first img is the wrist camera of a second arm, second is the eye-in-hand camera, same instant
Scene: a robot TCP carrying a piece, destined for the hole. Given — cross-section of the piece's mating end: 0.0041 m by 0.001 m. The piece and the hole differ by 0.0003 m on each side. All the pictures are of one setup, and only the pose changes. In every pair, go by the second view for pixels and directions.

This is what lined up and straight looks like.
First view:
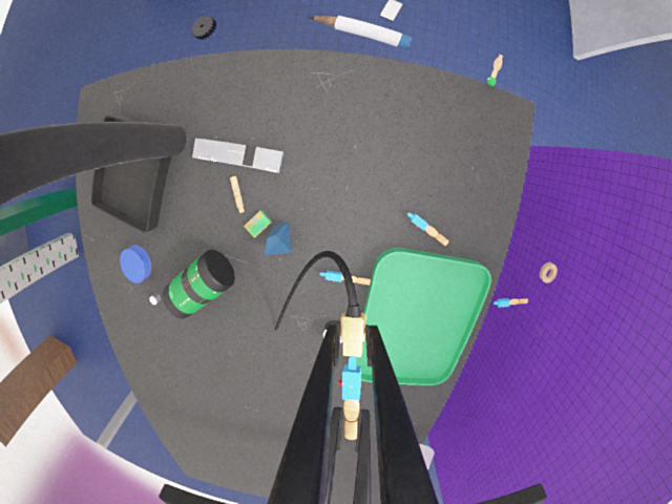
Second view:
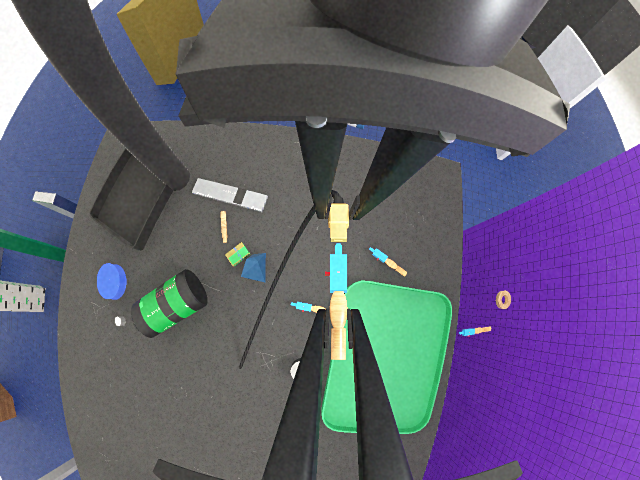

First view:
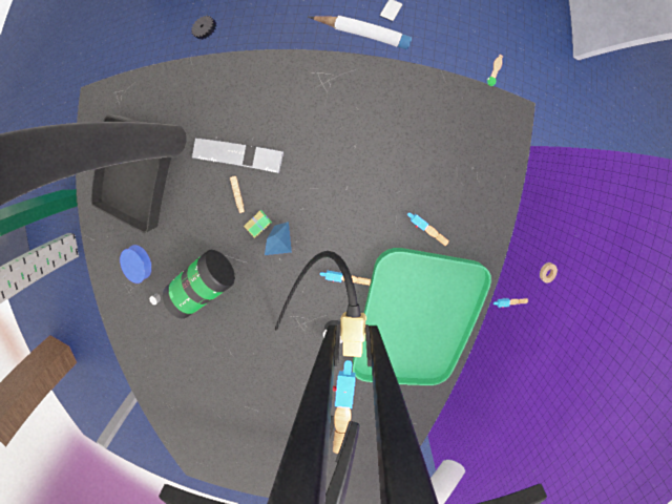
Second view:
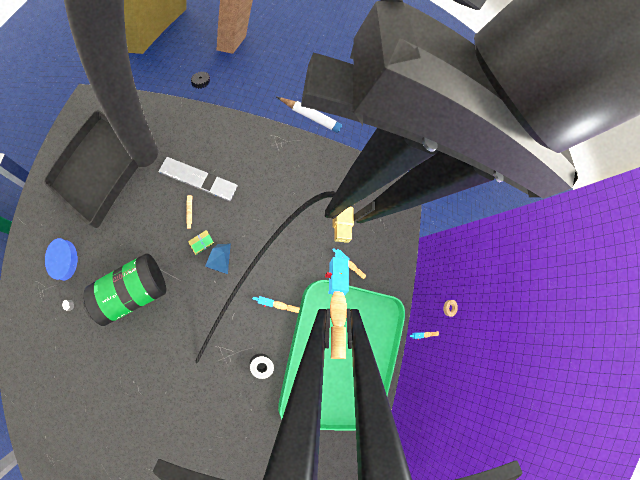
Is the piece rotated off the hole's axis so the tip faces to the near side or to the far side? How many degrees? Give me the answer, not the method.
12° to the far side
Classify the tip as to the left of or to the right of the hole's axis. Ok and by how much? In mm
2.8 mm left
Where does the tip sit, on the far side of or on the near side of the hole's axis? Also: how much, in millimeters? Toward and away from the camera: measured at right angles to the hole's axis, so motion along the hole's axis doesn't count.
0.9 mm to the far side
